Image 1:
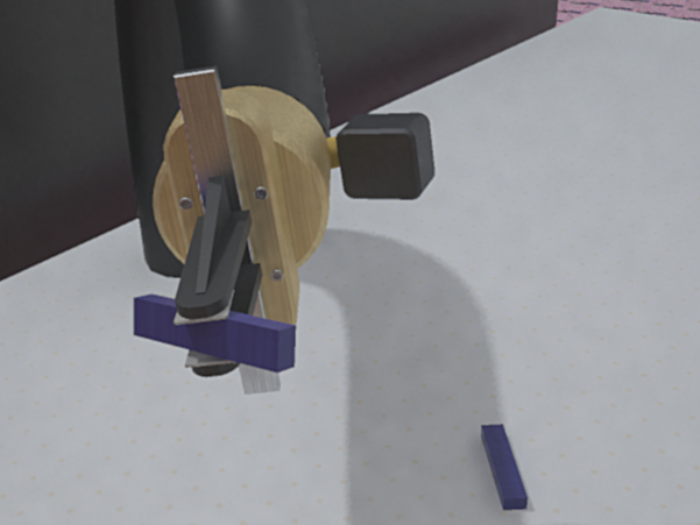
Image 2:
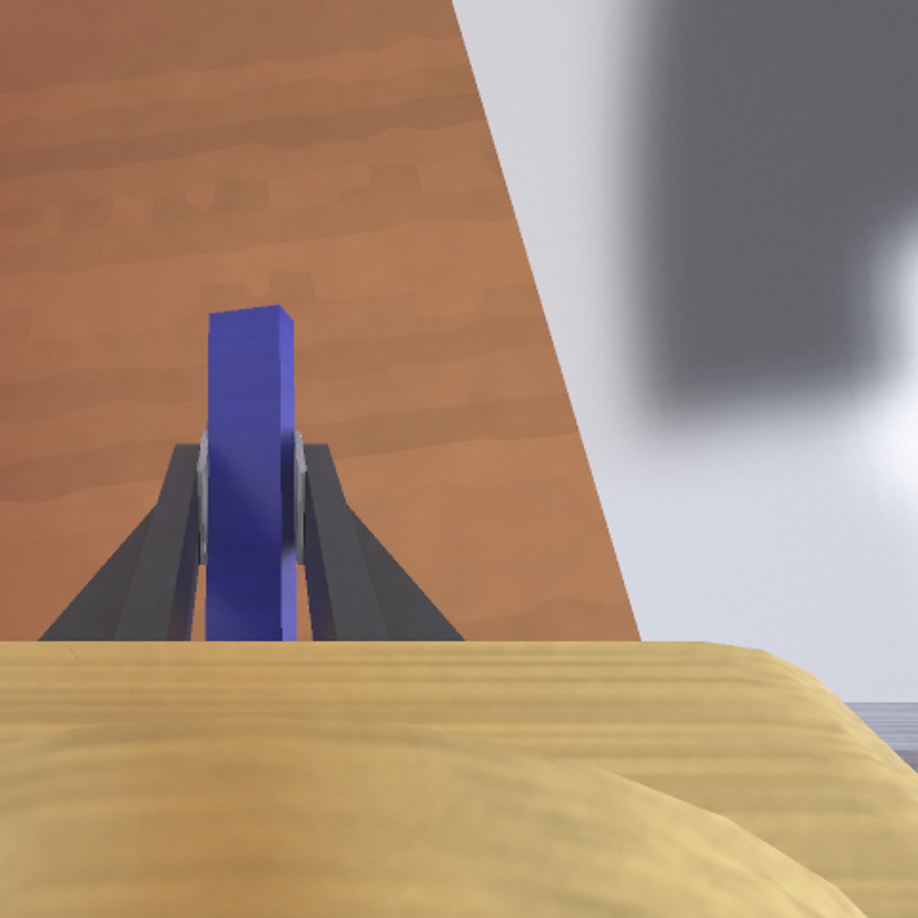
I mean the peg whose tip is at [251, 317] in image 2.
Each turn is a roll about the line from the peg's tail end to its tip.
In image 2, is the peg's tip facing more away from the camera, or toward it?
away

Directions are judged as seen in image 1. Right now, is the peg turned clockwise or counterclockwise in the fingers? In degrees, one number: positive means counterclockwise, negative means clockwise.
-19

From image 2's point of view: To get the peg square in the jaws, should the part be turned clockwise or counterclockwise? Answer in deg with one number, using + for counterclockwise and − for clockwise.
-19

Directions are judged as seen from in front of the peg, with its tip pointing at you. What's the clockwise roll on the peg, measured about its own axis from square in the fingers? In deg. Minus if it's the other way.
+19

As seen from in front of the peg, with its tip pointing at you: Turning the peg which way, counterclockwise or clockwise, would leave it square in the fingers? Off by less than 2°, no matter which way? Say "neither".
counterclockwise
